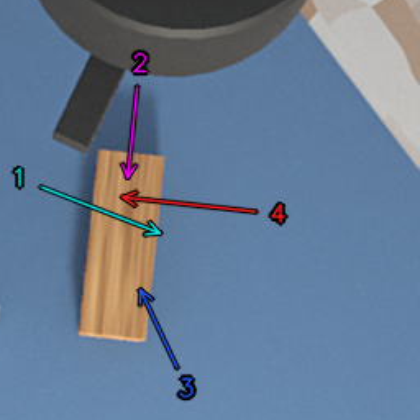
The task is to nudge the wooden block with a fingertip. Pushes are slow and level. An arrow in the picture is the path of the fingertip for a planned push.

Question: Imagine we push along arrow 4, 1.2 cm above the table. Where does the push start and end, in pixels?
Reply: From (255, 211) to (122, 197)

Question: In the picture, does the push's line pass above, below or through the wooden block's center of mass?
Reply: Above it

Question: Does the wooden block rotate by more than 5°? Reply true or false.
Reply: true
